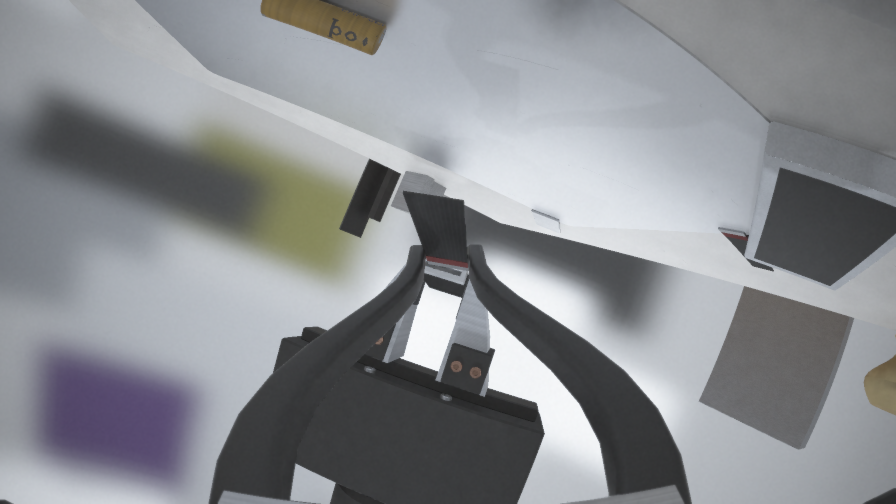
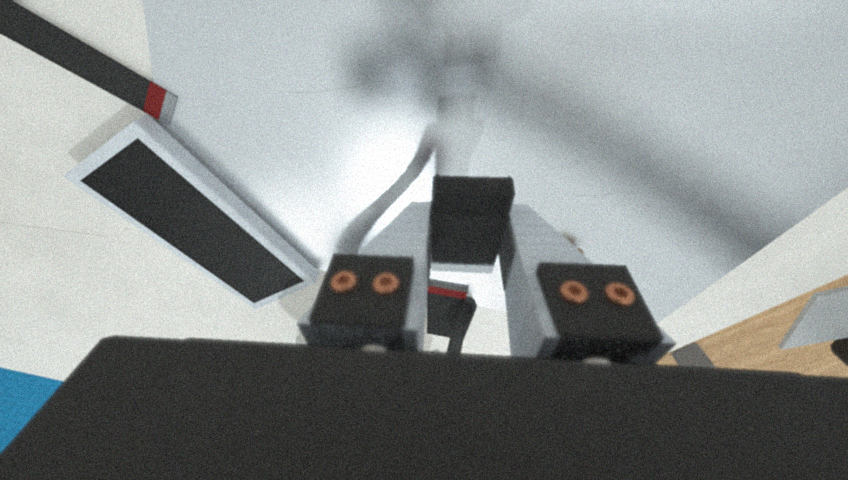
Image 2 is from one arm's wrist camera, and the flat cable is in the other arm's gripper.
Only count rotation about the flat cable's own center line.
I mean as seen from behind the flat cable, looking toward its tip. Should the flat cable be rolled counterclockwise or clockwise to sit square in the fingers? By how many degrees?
counterclockwise, 12 deg

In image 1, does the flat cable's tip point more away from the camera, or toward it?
away

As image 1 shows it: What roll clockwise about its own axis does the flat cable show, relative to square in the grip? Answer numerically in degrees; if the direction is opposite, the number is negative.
12

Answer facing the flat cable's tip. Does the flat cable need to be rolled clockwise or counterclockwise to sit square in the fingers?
clockwise
